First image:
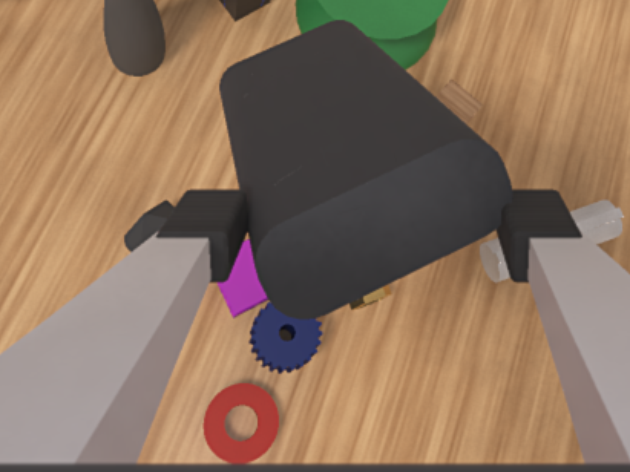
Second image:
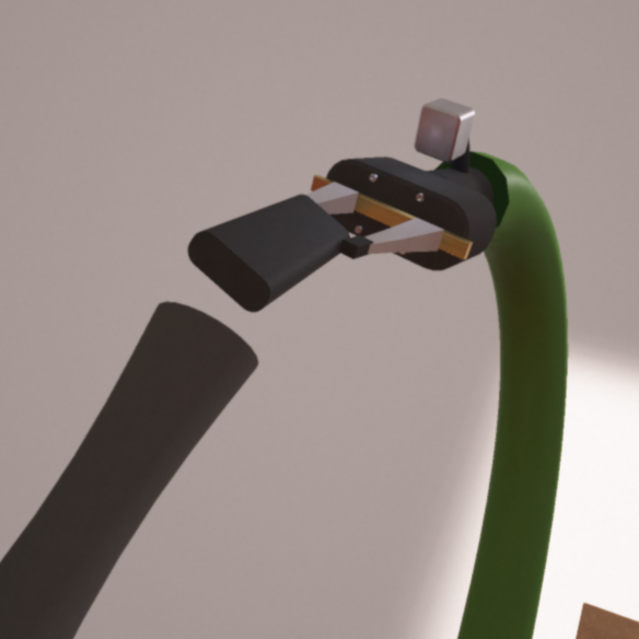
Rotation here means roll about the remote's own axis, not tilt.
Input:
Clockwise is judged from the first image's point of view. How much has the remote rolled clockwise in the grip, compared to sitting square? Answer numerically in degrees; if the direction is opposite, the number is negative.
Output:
-21
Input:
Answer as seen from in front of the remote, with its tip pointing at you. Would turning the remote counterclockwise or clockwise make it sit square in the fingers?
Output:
counterclockwise
